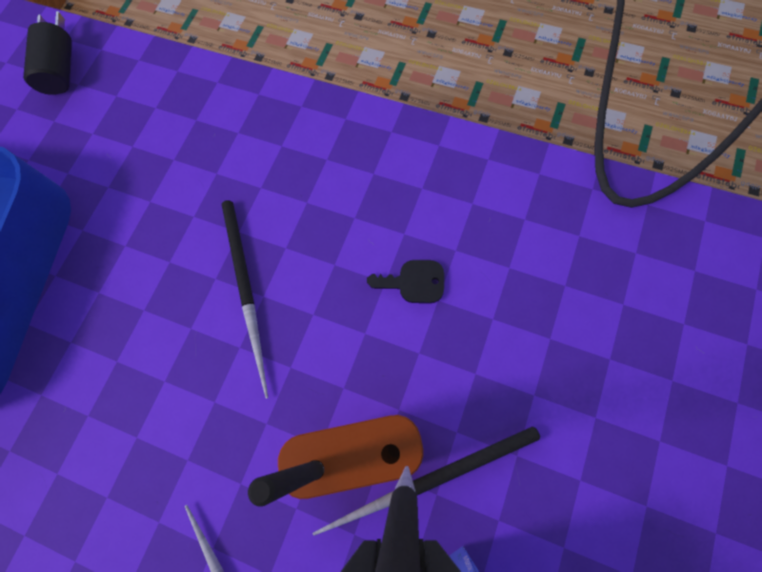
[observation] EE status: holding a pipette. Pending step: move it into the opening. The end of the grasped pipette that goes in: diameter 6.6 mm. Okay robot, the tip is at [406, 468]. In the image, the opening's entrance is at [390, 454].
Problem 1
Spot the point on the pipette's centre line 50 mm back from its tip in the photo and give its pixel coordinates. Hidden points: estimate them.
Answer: [404, 498]

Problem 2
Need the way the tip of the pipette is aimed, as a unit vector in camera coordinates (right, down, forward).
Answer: [0.07, 0.22, 0.97]

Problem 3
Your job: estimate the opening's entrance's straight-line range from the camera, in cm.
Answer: 18.8 cm

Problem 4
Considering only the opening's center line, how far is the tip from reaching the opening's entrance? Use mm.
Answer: Can't tell exactly when looking along the axis: probably 3 to 22 mm. A look from the side would help.

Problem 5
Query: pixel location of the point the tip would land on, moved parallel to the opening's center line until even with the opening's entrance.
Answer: [407, 466]

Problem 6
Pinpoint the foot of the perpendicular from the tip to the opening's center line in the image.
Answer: [389, 454]

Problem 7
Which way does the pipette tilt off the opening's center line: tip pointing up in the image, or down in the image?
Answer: up

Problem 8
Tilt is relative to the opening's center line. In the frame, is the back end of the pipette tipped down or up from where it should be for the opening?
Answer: down

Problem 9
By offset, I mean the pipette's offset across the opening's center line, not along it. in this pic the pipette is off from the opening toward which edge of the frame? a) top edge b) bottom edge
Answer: b

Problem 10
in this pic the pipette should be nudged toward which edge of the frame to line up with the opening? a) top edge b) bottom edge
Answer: a

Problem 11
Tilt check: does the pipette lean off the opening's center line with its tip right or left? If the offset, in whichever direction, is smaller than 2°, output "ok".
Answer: ok
